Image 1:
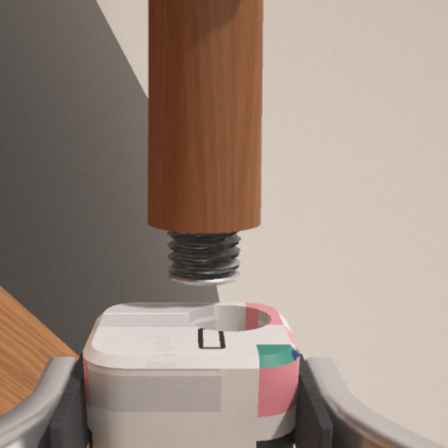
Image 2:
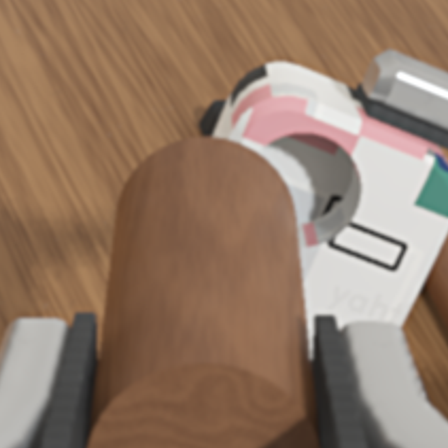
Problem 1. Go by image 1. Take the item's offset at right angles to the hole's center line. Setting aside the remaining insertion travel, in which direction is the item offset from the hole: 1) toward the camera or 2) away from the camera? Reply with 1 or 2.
2
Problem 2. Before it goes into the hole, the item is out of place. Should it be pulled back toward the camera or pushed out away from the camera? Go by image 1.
Pulled back
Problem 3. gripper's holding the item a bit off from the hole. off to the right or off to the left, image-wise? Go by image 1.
to the left
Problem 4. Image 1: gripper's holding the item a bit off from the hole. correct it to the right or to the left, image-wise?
to the right
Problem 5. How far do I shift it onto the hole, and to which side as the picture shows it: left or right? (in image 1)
5 mm to the right
